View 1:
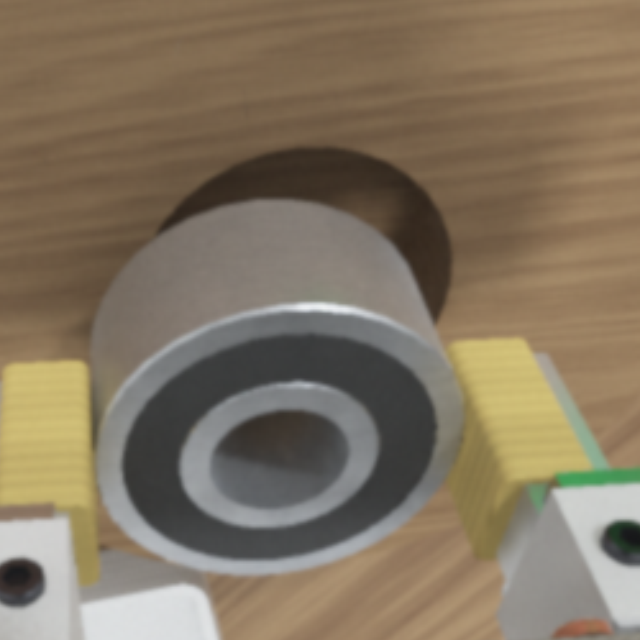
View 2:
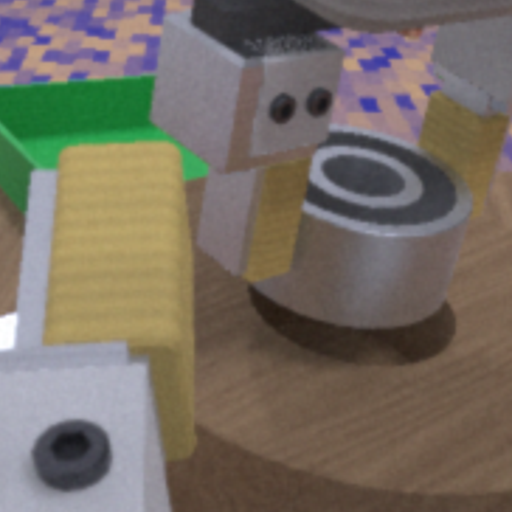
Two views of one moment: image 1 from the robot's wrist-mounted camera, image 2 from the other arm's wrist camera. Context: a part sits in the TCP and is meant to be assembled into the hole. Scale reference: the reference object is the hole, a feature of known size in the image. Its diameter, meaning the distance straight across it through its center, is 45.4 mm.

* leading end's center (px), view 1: (255, 353)
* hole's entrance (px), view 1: (292, 301)
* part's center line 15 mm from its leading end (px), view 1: (272, 429)
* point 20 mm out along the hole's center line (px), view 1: (318, 393)
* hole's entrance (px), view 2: (353, 303)
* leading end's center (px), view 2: (341, 265)
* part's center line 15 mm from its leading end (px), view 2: (357, 201)
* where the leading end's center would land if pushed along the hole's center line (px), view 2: (330, 310)
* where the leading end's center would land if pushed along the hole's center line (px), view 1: (245, 304)
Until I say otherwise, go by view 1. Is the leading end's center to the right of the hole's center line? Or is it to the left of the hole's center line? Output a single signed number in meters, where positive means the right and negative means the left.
-0.0066
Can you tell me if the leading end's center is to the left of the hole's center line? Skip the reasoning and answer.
yes
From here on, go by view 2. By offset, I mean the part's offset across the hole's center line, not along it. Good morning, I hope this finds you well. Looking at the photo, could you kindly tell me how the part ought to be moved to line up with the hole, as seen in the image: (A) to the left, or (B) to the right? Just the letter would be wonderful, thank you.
B
